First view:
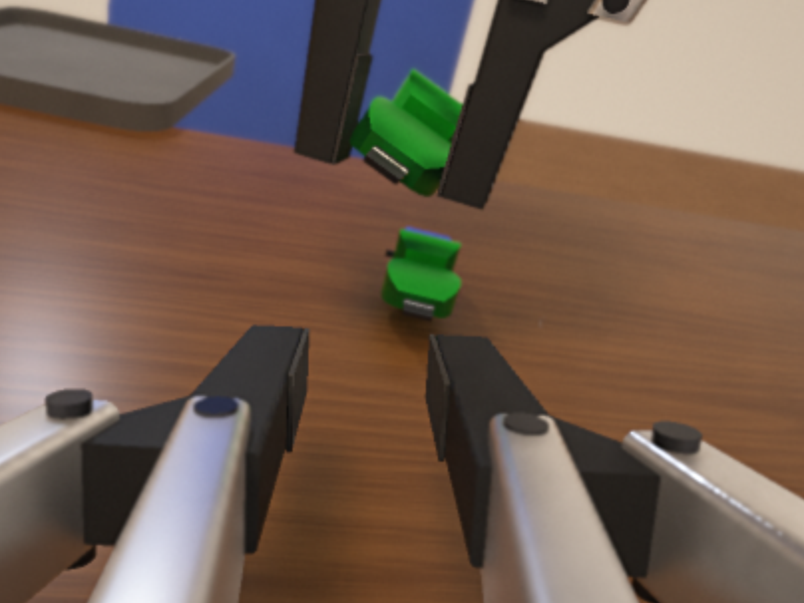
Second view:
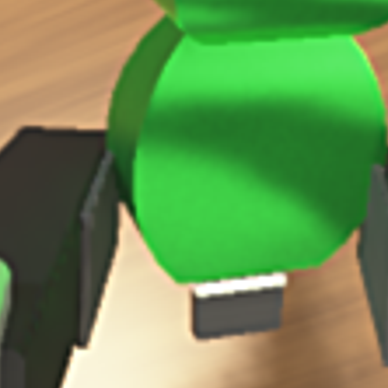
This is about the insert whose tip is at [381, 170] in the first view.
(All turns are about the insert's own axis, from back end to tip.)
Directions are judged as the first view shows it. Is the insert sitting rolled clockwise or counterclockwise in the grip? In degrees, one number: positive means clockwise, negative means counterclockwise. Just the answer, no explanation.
20
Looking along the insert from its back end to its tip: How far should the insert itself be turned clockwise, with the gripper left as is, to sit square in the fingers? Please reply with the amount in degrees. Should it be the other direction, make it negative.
20
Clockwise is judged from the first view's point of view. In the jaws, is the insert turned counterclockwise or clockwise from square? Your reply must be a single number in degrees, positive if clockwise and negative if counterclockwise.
20
